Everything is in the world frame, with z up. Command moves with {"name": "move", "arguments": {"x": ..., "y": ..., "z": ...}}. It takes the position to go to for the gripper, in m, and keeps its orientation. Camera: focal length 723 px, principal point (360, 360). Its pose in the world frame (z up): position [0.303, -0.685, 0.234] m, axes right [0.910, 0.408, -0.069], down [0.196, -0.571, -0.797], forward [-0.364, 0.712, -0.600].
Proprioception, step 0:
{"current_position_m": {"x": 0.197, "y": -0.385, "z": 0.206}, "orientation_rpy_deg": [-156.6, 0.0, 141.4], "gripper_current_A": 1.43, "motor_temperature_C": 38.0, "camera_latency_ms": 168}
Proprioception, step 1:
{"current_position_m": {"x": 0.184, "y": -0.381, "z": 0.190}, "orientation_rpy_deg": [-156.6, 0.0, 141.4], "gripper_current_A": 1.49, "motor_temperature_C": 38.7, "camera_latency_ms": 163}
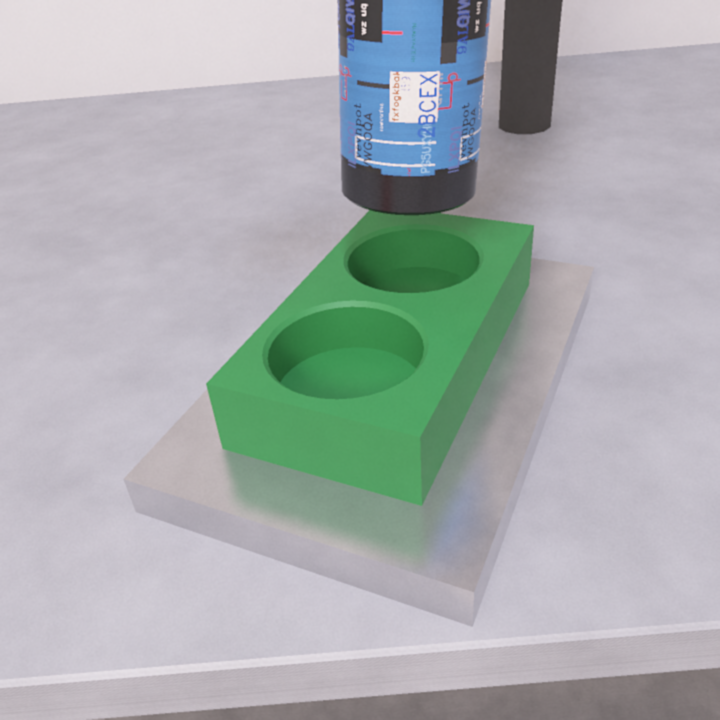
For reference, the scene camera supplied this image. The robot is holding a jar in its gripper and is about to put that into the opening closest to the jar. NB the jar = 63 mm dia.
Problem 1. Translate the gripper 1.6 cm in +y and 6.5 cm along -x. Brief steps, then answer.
Now at {"x": 0.184, "y": -0.381, "z": 0.190}
Move by {"x": -0.065, "y": 0.016, "z": 0.000}
x: 0.184 - 0.065 = 0.119
y: -0.381 + 0.016 = -0.365
z: 0.190 + 0.000 = 0.190
Answer: {"name": "move", "arguments": {"x": 0.119, "y": -0.365, "z": 0.190}}

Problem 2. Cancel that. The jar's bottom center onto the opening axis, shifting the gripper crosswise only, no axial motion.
{"name": "move", "arguments": {"x": 0.185, "y": -0.380, "z": 0.190}}

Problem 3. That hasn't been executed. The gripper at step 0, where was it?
{"x": 0.197, "y": -0.385, "z": 0.206}
